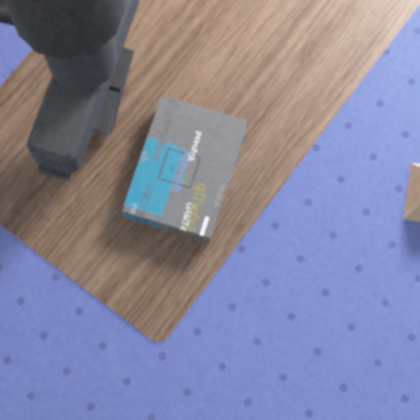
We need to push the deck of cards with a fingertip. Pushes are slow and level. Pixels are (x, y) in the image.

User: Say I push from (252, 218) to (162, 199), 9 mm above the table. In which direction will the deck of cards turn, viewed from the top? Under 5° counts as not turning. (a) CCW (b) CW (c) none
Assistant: b

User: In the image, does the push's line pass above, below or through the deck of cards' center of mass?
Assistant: Below it

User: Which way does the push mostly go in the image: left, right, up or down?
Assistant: left
